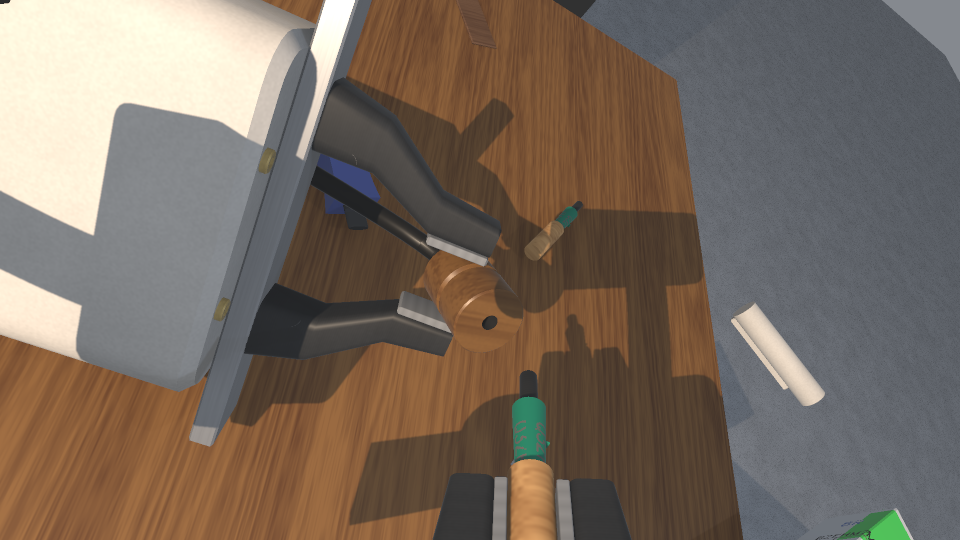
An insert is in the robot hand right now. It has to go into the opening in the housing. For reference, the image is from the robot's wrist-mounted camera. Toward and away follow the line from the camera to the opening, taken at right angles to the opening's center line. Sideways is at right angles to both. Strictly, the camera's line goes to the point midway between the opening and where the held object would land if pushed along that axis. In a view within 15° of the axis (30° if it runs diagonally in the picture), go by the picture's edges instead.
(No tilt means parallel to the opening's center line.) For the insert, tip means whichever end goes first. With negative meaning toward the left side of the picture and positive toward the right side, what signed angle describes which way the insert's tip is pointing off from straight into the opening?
+21.8°
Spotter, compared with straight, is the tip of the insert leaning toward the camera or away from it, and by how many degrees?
Away from the camera, 12.4°
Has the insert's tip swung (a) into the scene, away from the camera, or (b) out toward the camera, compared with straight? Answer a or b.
a
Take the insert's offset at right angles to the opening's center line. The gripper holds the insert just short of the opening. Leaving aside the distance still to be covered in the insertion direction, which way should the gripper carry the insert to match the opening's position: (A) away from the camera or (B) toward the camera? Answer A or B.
B
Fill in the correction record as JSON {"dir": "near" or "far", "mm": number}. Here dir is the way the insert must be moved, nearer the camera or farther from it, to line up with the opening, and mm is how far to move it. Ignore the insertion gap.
{"dir": "near", "mm": 2.8}
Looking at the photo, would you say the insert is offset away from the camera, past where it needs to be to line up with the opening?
Yes
